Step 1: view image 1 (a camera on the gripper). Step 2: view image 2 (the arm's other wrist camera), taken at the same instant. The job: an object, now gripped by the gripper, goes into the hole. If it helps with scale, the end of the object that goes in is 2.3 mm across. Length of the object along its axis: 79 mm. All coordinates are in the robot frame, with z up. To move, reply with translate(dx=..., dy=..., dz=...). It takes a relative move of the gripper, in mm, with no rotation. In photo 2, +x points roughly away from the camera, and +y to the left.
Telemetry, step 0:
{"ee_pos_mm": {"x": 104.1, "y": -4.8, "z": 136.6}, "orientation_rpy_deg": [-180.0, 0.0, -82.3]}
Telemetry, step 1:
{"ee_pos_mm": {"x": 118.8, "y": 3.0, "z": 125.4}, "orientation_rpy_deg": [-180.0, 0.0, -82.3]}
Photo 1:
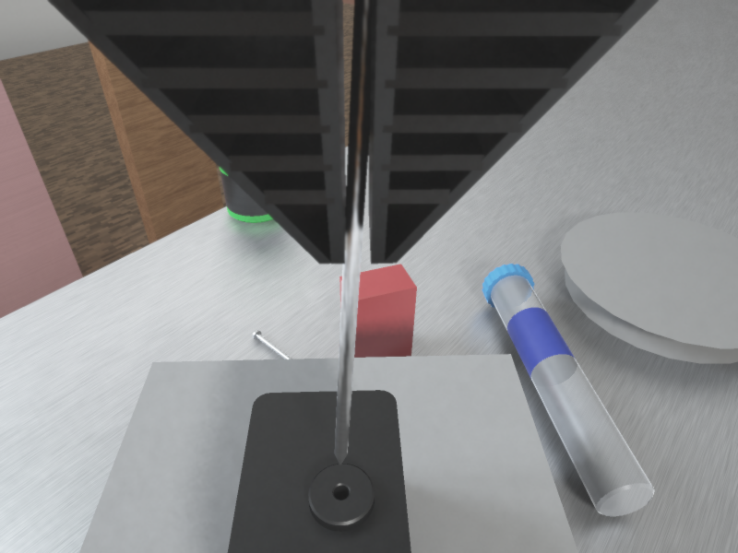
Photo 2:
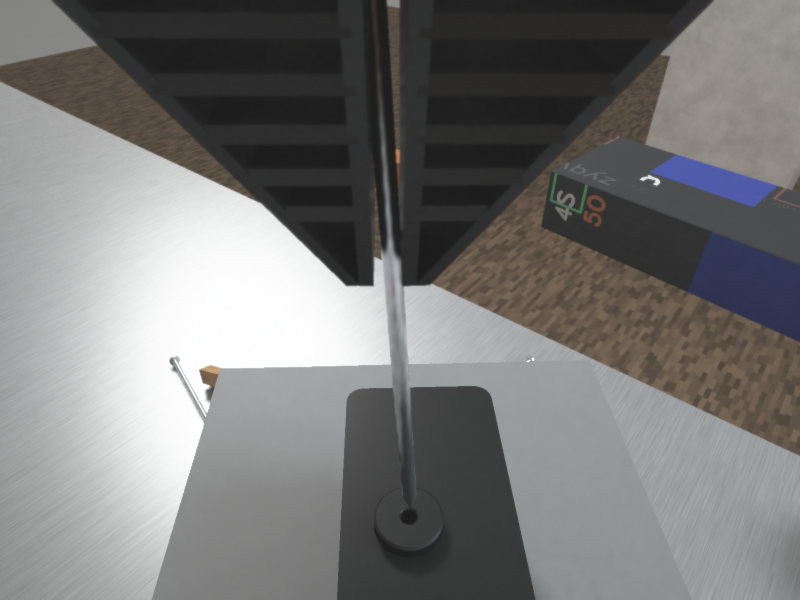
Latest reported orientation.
[-180.0, 0.0, -82.3]

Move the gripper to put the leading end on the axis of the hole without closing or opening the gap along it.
translate(dx=1.9, dy=0.3, dz=0.0)
